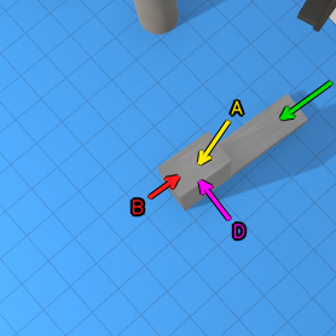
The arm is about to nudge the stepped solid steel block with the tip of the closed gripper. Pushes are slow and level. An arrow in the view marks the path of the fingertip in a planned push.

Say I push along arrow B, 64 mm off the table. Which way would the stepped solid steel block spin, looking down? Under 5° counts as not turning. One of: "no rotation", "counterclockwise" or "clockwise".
no rotation
